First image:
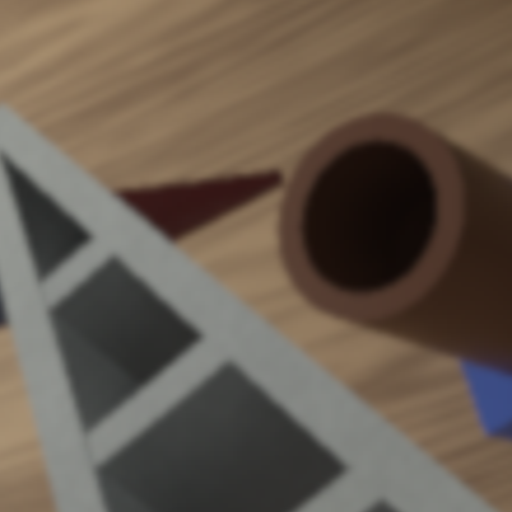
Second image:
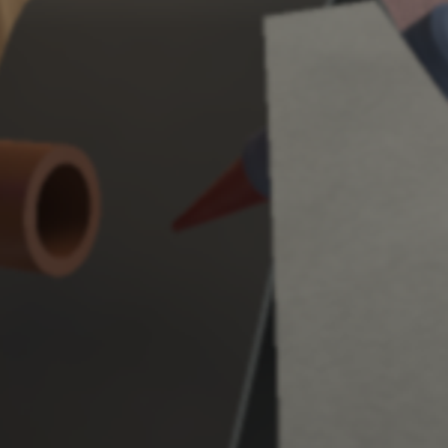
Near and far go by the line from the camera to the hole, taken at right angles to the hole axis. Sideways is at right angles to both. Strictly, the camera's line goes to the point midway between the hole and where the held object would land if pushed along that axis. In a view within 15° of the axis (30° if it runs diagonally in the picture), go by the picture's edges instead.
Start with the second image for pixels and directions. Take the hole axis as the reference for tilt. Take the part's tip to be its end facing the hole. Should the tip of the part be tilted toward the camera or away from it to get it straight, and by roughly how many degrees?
Toward the camera, 27°
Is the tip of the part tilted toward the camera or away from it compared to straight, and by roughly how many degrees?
Away from the camera, 27°
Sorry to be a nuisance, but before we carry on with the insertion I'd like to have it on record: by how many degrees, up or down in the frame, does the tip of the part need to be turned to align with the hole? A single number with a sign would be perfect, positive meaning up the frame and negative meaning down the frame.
+23°
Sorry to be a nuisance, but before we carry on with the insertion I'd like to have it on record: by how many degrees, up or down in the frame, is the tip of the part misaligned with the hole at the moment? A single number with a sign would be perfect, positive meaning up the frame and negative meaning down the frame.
-23°
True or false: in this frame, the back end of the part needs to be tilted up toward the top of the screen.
False
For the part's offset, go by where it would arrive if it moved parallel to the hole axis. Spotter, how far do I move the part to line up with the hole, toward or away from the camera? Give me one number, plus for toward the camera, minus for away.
-0.7 mm
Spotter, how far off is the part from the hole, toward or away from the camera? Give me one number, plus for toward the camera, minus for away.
+0.7 mm
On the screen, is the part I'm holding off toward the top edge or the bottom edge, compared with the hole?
bottom
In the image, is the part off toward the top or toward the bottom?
Bottom
